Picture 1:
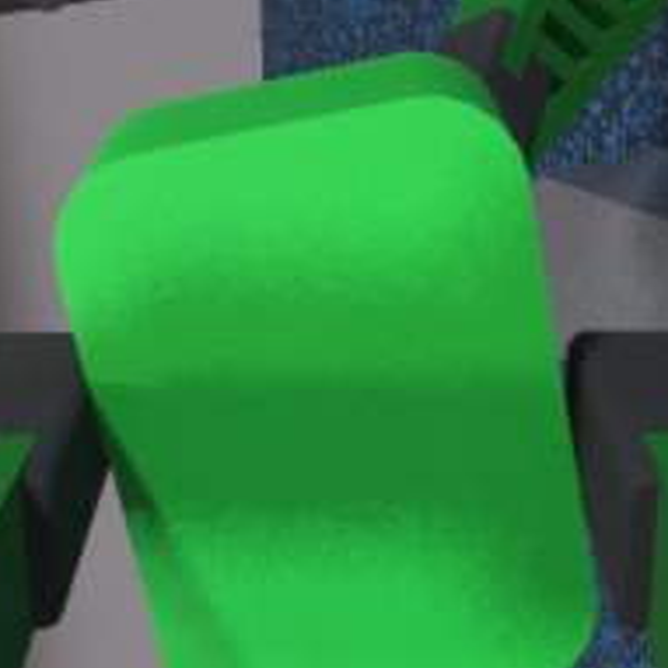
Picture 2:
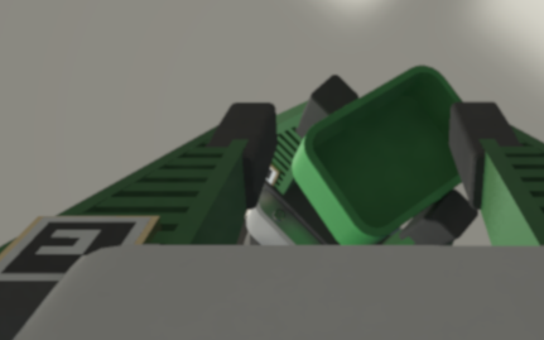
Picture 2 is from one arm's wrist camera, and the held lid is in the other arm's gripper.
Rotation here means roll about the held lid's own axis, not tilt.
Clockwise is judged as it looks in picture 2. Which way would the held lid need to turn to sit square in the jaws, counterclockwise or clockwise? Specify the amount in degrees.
Counterclockwise, 11°

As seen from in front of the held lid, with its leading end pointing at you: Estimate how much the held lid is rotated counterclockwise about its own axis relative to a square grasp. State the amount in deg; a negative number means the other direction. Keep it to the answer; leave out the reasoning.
-11

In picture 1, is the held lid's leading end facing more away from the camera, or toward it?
Away

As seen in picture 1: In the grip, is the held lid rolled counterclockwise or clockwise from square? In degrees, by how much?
Counterclockwise, 11°
